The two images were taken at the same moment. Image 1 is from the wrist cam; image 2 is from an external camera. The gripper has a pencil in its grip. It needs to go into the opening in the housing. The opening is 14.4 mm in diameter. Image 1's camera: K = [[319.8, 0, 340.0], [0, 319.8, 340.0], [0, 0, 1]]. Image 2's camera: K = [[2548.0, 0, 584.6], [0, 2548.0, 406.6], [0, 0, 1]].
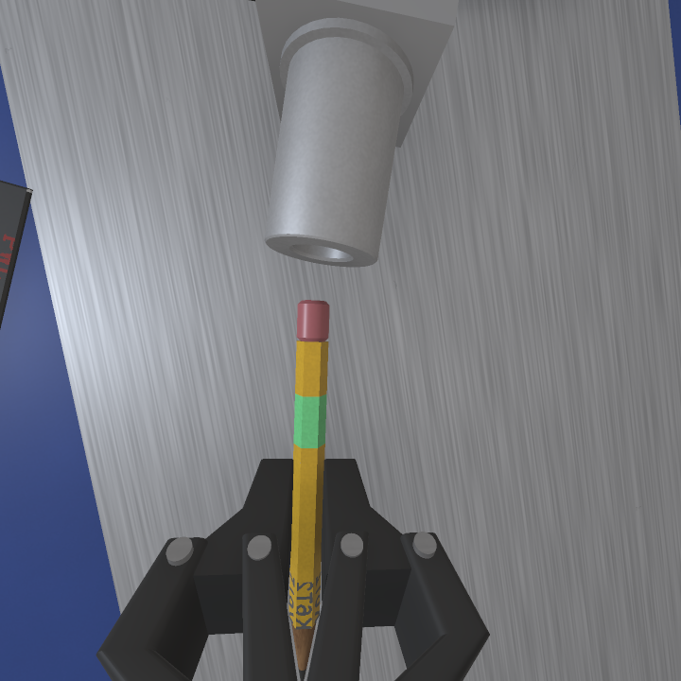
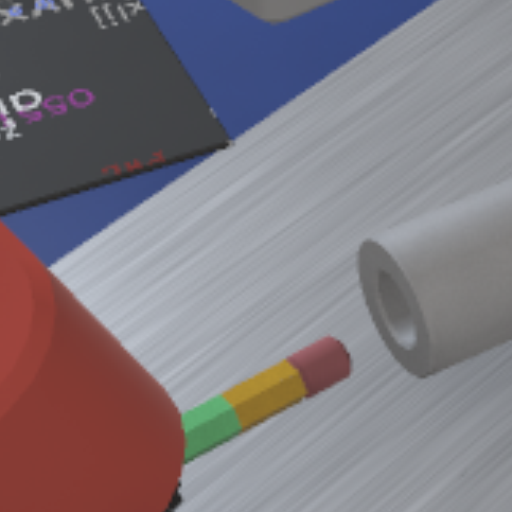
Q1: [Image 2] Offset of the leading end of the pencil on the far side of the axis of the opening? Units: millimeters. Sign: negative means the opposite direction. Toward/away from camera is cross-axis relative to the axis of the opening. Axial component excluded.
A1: 4
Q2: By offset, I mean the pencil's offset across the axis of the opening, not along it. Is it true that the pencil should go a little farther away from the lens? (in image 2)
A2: No
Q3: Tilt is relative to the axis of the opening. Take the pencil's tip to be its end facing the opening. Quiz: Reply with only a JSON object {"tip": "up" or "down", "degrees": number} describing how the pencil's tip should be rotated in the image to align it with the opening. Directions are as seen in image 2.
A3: {"tip": "down", "degrees": 5}
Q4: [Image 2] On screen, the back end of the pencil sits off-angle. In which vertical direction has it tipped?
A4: Down
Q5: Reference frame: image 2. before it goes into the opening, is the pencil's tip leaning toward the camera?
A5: no
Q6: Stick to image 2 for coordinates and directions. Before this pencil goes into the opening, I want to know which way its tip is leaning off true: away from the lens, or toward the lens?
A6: Away from the lens
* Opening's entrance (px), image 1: (321, 253)
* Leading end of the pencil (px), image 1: (313, 301)
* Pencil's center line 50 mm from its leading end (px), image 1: (308, 484)
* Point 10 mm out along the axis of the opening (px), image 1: (315, 294)
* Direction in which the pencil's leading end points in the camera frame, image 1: [0.03, -1.00, -0.05]
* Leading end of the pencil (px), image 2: (341, 354)
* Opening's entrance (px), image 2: (393, 309)
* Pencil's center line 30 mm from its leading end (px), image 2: (204, 428)
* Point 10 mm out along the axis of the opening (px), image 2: (346, 329)
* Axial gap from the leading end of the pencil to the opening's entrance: 11 mm
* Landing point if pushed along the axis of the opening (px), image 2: (395, 331)
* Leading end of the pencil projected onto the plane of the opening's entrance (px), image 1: (320, 258)
